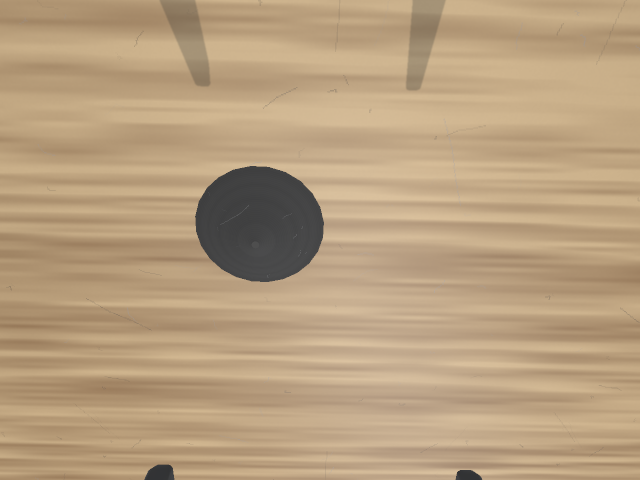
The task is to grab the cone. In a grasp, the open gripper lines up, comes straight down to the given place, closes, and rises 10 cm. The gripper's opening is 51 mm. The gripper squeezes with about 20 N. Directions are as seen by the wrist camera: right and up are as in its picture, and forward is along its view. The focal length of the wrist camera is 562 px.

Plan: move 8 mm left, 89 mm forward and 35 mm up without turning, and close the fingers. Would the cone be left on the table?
Yes.

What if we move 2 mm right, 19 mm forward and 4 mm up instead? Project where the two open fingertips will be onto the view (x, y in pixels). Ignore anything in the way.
[209, 418] and [445, 423]

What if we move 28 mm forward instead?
[205, 424] and [426, 428]
